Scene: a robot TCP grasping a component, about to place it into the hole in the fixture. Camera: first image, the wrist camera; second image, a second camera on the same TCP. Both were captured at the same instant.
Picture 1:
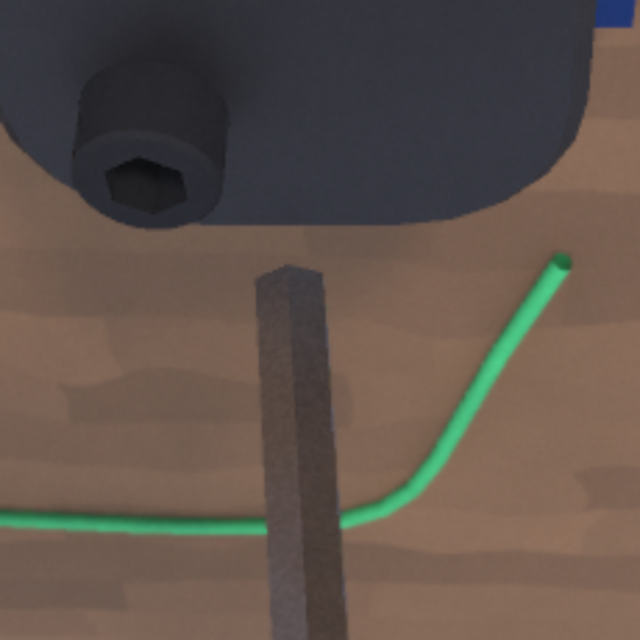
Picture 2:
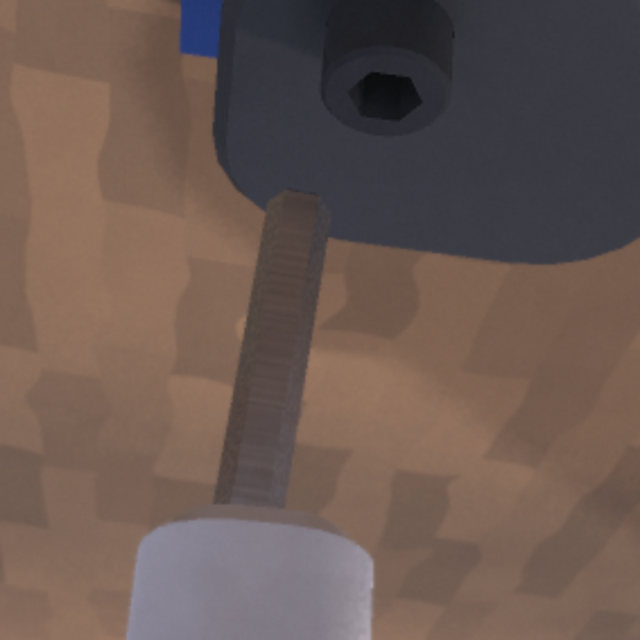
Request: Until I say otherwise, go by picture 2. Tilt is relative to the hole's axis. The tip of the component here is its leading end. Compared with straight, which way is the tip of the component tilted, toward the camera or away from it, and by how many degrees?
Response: Toward the camera, 5°

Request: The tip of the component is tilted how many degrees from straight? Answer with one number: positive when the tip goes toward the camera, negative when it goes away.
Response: +5°

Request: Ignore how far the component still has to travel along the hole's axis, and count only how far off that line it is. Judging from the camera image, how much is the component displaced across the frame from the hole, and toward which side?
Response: 5.5 mm toward the left

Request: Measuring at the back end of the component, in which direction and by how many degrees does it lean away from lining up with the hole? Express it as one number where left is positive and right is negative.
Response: +3°

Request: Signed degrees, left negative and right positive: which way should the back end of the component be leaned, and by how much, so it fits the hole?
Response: +3°

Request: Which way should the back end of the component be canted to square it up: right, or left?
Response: It should be canted right.

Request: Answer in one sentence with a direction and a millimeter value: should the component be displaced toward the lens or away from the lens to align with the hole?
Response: It should be displaced 8.4 mm toward the lens.

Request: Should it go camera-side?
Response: Yes.

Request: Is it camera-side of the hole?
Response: No.
